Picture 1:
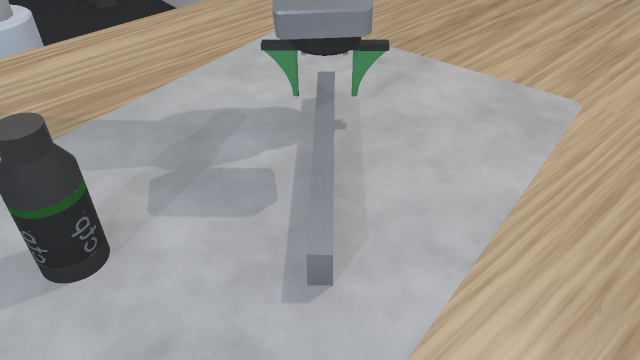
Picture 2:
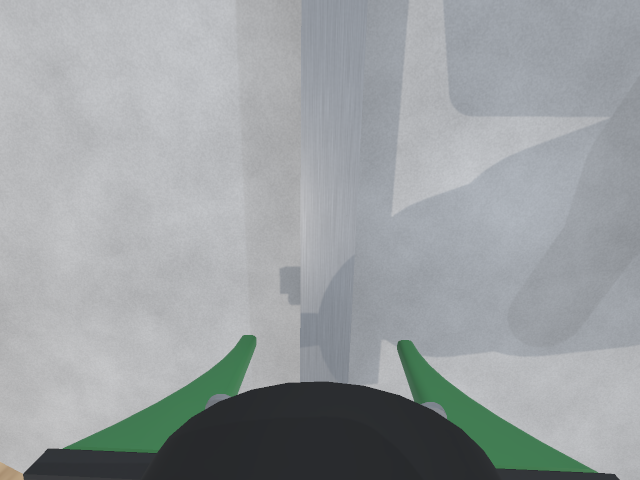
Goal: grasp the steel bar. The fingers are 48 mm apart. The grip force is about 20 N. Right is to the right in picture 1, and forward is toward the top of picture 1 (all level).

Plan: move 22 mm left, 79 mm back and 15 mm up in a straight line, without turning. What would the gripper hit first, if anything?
Nothing
